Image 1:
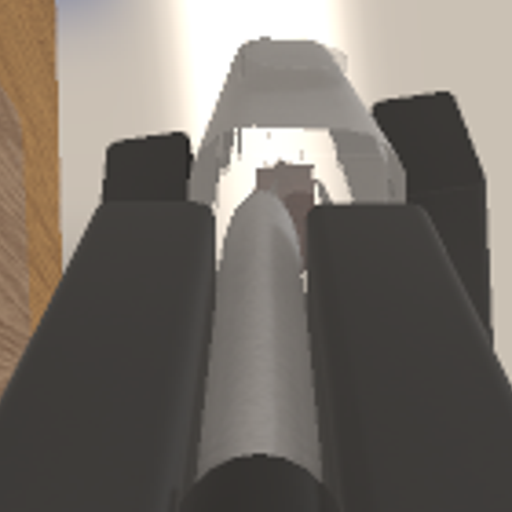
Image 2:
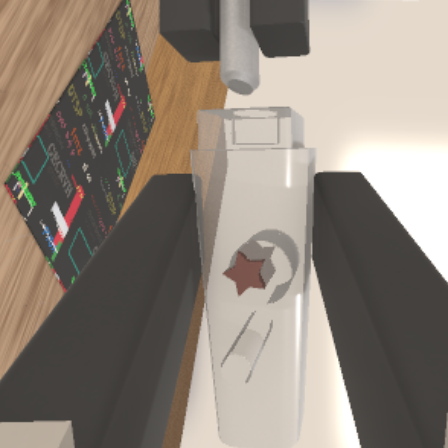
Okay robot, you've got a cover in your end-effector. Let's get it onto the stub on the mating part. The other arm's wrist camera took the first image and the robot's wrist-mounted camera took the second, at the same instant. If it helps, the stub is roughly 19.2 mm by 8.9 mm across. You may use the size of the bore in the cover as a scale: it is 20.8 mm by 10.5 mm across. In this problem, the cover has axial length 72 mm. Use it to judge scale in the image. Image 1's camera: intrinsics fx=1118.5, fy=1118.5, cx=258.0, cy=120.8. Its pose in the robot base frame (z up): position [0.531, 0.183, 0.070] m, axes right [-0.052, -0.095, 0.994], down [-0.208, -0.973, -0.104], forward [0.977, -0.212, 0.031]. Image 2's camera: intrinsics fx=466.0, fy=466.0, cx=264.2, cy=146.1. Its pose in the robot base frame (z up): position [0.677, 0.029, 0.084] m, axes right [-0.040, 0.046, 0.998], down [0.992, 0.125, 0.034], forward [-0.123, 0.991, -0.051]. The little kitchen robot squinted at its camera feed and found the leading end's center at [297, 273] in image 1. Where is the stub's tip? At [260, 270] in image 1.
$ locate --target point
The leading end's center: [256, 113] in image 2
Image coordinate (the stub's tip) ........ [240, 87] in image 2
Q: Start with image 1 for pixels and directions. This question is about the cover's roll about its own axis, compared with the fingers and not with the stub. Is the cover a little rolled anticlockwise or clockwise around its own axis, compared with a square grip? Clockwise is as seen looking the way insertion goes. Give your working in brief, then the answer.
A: Across its leading end, its midline runs from [213, 270] to [380, 276]
Square in the fingers, that would run from [214, 285] to [380, 261]
So it's rolled about 11° anticlockwise
Final answer: Anticlockwise

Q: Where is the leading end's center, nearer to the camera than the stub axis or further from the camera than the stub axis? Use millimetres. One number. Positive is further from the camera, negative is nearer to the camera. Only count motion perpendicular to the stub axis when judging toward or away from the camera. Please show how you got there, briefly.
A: Image 1: leading end at [297, 273], stub at [260, 270]
Image 2: leading end at [256, 113], stub at [240, 87]
Let g be the gap along the axis, d the offset away from image 1's camera, and s the offset to the right in image 1
s ≈ 4.1 mm
In image 1 it looks -0.3 mm out along the axis: 0.34 g - 0.94 d + 0.05 s = -0.3
In image 2 it looks 6.1 mm out along the axis: 0.97 g - 0.25 d - 0.04 s = 6.1
Solving: g = 7.3 mm, d = 3.2 mm
Final answer: 3.2

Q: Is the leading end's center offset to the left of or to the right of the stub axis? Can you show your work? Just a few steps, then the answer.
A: Leading end at [297, 273], stub at [260, 270]
Gap along the axis ≈ 7.3 mm
Pushed straight on, it lands at [299, 296]
Its miss has a component of 37.3 px to the right
Scale that way ≈ 8.99 px/mm
Offset = 37.3 / 8.99 = 4.1 mm
Final answer: Right

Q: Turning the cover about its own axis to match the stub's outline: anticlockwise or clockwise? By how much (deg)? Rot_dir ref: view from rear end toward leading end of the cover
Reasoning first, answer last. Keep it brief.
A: Across its leading end, its midline runs from [213, 270] to [380, 276]
Matched to the stub, that would run from [213, 273] to [380, 273]
So it's rolled about 2° anticlockwise
Final answer: 2° clockwise

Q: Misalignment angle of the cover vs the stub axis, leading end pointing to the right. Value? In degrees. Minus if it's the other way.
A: 0

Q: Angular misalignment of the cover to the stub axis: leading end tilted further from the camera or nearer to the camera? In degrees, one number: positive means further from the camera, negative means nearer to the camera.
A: 6
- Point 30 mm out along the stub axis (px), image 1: [261, 195]
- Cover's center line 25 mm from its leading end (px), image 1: [290, 193]
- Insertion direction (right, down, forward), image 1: [0.00, 0.21, -0.98]
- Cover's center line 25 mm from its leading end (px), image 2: [258, 220]
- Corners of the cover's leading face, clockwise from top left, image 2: [195, 109], [289, 106], [304, 117], [231, 119]
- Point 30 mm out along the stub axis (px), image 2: [241, 211]
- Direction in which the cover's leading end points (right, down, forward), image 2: [-0.02, -1.00, 0.02]
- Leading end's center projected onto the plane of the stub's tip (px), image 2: [255, 83]

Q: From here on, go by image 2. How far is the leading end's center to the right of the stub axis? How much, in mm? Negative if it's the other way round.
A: 3.7

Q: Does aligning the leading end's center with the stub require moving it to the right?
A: No
